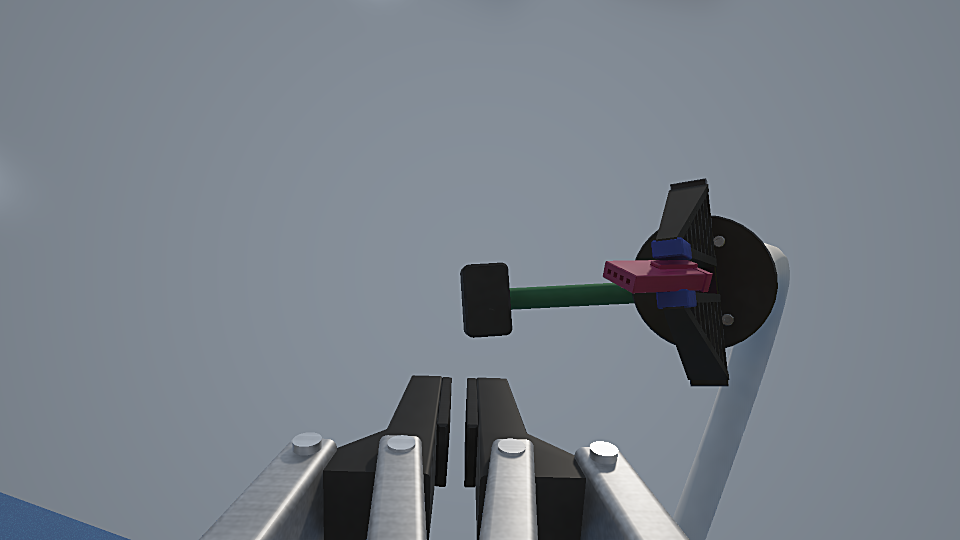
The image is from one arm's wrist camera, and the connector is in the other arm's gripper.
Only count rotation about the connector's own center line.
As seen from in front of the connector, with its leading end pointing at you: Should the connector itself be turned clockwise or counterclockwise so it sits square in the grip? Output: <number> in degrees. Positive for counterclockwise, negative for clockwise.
25

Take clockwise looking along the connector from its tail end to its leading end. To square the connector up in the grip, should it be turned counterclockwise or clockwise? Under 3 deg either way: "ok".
Clockwise

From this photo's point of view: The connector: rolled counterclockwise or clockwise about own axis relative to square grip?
Clockwise

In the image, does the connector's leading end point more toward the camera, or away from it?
Toward

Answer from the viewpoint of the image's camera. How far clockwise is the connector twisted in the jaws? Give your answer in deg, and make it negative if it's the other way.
25
